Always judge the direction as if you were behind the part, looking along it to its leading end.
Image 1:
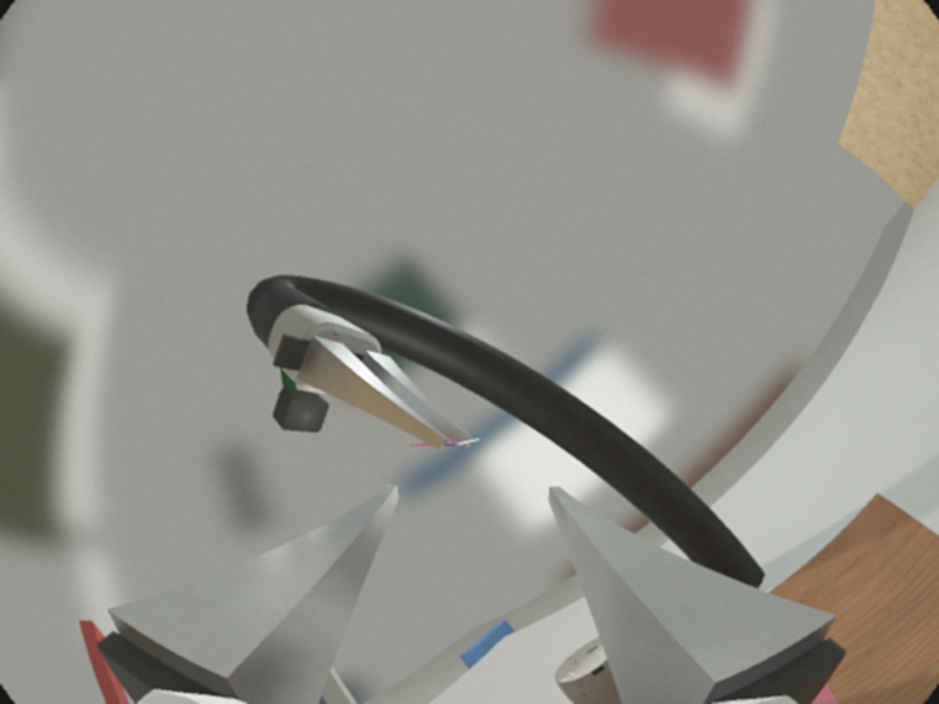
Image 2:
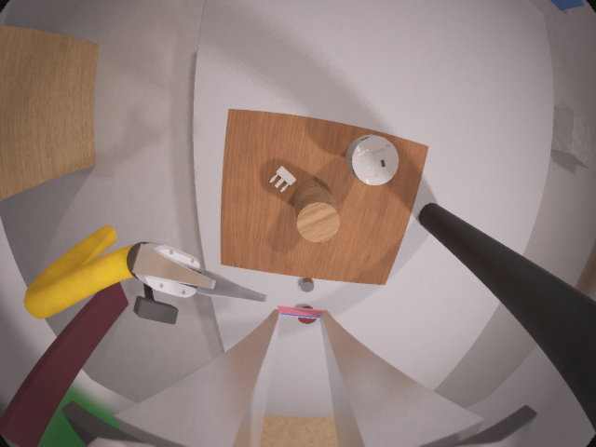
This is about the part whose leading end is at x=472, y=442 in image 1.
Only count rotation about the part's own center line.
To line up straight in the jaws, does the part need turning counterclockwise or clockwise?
counterclockwise
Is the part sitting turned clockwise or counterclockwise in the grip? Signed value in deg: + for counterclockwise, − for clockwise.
-5
